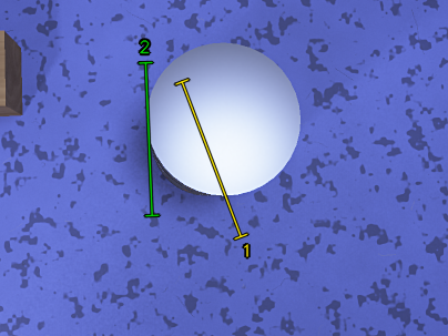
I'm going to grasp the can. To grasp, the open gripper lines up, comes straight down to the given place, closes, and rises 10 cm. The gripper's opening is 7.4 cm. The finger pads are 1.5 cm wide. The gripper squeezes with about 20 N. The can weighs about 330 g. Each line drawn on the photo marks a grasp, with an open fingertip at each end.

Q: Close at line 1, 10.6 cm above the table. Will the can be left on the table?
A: Yes
